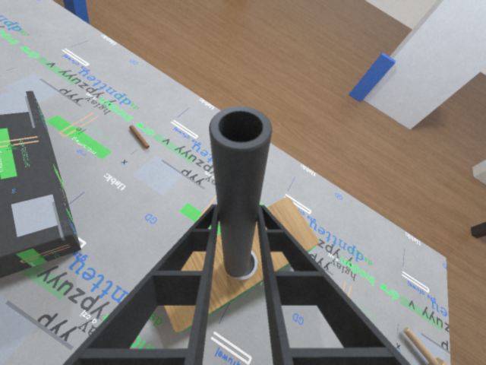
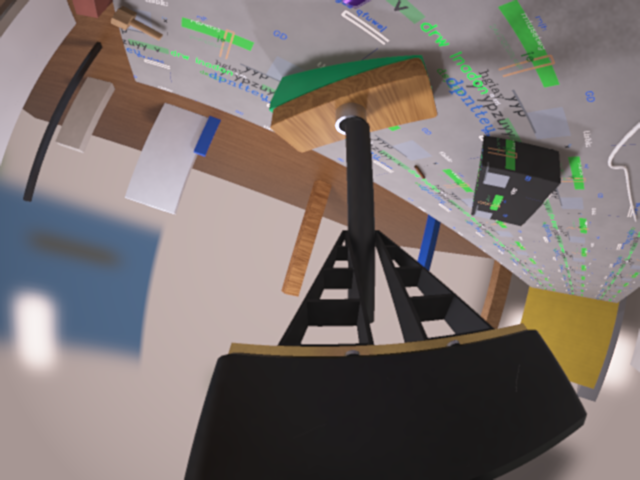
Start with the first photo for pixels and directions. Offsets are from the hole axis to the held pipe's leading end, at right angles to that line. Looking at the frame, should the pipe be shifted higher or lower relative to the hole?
Higher
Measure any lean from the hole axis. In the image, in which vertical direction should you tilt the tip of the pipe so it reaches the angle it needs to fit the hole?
Up
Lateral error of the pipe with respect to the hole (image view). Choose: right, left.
Left
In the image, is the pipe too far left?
Yes
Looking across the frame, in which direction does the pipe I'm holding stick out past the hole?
To the left.
